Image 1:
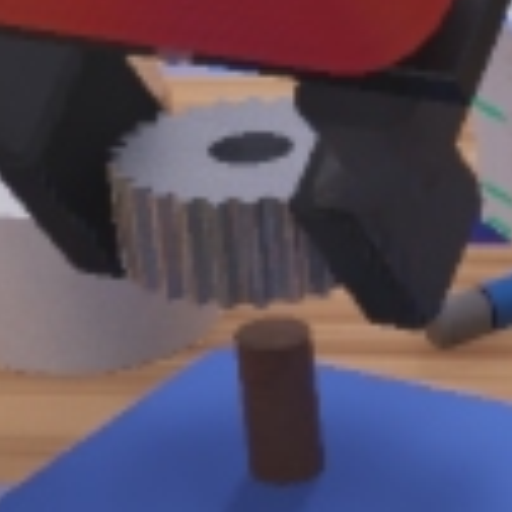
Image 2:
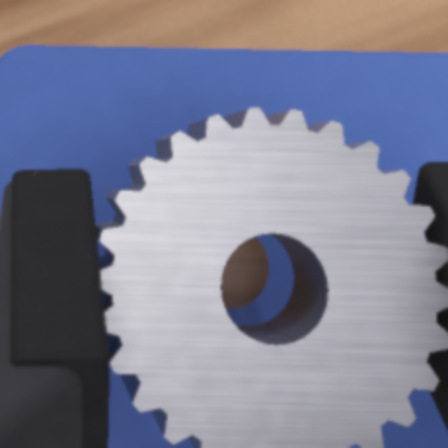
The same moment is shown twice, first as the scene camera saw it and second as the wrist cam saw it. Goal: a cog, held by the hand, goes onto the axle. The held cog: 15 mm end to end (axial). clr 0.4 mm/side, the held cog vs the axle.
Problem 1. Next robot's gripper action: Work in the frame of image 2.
It's lined up and straight, so push it straight on.
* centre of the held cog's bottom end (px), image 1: [262, 250]
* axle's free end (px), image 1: [273, 333]
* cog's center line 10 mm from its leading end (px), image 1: [254, 181]
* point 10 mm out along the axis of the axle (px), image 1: [265, 266]
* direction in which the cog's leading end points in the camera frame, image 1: [0.02, 0.83, 0.56]
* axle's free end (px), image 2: [228, 266]
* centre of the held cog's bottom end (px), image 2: [245, 275]
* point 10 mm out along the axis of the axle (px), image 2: [244, 273]
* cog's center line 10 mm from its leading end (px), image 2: [264, 284]
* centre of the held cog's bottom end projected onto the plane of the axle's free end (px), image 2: [226, 266]
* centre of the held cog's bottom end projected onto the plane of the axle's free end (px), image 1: [271, 333]
